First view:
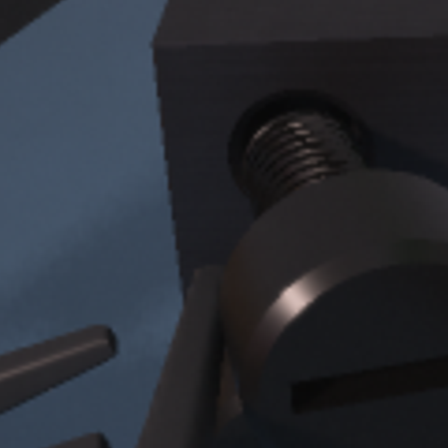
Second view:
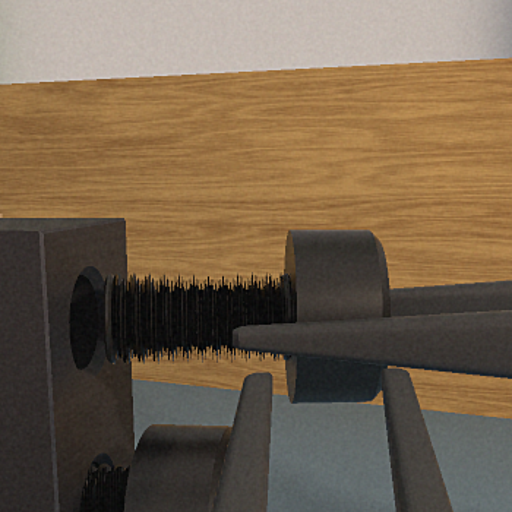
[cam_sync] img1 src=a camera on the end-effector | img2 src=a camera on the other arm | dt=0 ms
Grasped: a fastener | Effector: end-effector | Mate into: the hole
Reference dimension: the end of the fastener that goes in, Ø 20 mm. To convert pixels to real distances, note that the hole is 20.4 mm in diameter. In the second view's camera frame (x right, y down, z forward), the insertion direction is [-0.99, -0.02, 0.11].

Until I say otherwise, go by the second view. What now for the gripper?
Tilt the fastener's back end 13.1 degrees towards the camera, pivoting on its tip. Shift the fastener 0.9 mm down in the image. Then guide it straight in.
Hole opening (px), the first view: (301, 156)
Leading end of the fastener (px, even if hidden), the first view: (300, 162)
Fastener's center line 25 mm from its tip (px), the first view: (334, 241)
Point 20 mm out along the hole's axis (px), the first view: (297, 217)
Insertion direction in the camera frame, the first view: [-0.02, -0.51, 0.86]
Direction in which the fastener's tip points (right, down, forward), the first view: [-0.25, -0.50, 0.83]
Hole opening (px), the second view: (90, 322)
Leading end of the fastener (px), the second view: (107, 318)
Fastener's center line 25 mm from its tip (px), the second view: (225, 317)
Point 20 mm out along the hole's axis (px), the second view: (181, 324)
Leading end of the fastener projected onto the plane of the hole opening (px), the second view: (90, 318)
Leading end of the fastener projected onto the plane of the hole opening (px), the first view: (301, 151)
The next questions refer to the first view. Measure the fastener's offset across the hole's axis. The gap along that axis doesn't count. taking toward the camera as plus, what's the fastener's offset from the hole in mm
+0.9 mm
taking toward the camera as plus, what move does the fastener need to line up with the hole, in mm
-0.9 mm
